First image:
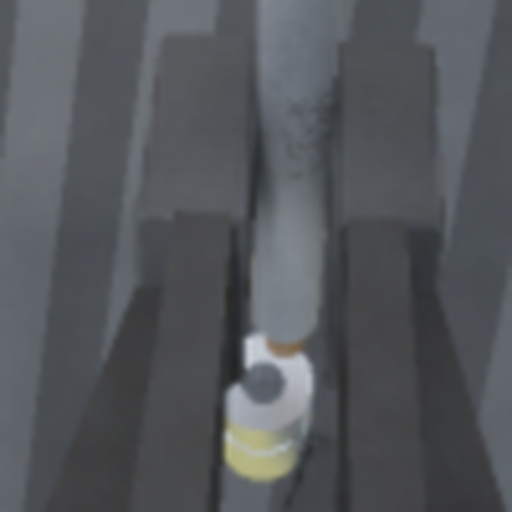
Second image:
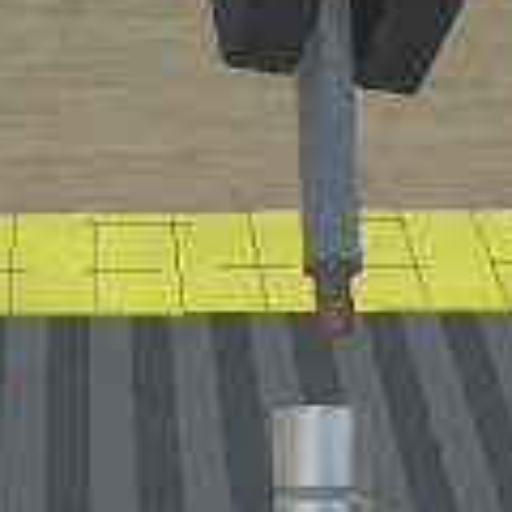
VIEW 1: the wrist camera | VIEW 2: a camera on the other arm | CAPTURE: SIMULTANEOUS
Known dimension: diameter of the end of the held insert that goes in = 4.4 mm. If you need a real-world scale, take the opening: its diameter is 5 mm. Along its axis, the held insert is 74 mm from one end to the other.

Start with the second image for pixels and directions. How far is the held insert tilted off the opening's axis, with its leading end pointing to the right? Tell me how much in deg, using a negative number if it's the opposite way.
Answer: 2.8

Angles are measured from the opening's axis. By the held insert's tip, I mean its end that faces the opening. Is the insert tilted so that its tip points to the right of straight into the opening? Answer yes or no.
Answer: yes

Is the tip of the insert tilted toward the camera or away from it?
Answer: toward

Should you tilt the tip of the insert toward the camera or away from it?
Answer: away

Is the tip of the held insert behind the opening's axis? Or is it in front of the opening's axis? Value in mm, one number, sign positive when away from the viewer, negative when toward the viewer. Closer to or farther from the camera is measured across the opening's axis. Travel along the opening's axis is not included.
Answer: 2.3

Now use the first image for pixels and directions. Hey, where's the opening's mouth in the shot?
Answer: (263, 382)

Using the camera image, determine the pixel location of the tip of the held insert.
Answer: (284, 344)

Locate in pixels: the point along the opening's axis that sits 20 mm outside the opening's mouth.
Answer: (264, 328)

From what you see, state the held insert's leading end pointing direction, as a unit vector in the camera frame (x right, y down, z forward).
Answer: [-0.06, 0.61, 0.79]

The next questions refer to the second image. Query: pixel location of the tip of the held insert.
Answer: (335, 333)

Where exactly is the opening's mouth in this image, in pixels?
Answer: (322, 412)

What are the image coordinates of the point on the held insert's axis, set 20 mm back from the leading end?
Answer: (328, 166)

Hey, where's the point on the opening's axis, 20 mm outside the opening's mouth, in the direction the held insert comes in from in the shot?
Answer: (324, 233)

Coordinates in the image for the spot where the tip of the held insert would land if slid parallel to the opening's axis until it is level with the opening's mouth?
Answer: (334, 415)

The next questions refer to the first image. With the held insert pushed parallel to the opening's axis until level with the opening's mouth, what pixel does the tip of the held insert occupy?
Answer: (283, 368)

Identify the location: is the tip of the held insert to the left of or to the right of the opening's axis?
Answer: Right
